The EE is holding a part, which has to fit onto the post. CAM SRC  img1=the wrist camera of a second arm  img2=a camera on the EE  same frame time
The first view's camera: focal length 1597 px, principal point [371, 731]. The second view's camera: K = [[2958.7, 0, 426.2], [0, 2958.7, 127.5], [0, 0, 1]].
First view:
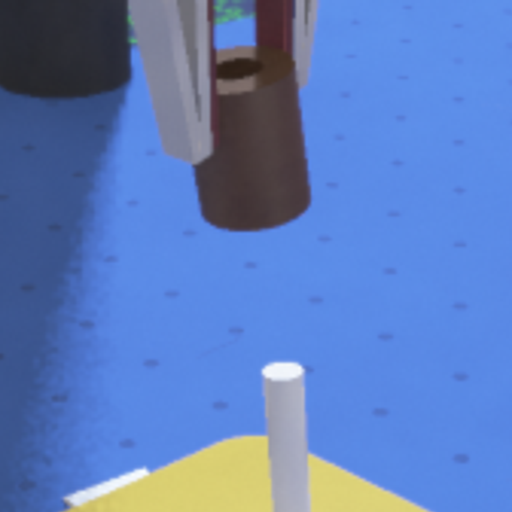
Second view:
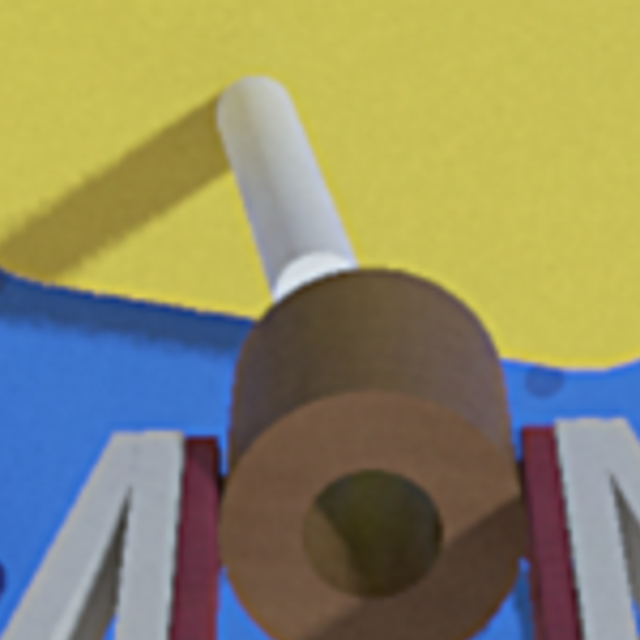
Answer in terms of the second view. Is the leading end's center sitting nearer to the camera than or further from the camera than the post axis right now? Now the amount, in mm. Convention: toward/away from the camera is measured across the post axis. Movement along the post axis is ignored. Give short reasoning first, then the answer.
The second view: leading end at [368, 394], post at [320, 297]
The first view: leading end at [256, 206], post at [282, 370]
Let g be the gap along the axis, d the offset away from the second view's camera, and s the offset to the right in the second view
s ≈ 0.8 mm
In the second view it looks 6.2 mm out along the axis: 0.35 g + 0.94 d - 0.01 s = 6.2
In the first view it looks 22.9 mm out along the axis: 0.91 g - 0.14 d + 0.4 s = 22.9
Solving: g = 24.4 mm, d = -2.5 mm
=> Nearer, 2.5 mm

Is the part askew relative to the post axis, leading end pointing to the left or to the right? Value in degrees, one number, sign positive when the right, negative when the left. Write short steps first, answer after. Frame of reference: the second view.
Leading end at [368, 394]
10 mm back along its center line: [370, 462]
If it were straight, that would be at [393, 460]
The difference has a component of 22.0 px to the left
At about 18.35 px/mm, that's 22.0 / 18.35 = 1.2 mm
Its rear end leans asin(1.2 / 10) = 7° that way, so its leading end points to the right
=> 7
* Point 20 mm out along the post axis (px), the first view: [274, 241]
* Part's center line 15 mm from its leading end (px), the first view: [240, 101]
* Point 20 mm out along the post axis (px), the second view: [360, 409]
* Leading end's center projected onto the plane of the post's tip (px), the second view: [318, 258]
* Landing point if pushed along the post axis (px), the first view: [267, 367]
